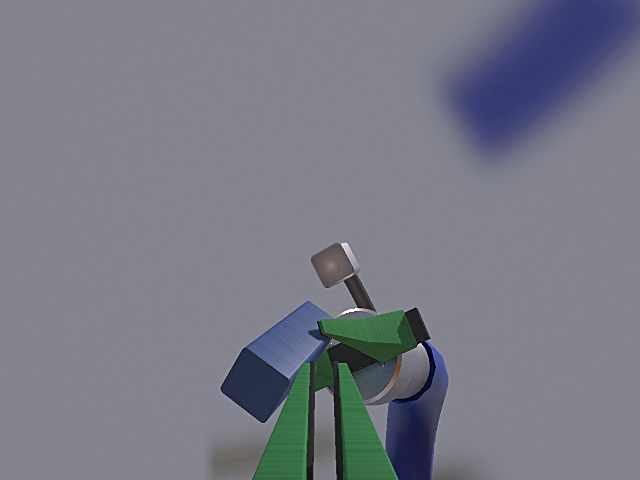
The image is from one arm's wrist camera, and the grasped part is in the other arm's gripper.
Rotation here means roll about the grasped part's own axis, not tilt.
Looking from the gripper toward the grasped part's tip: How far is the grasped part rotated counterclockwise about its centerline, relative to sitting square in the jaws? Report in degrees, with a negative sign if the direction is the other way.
-29
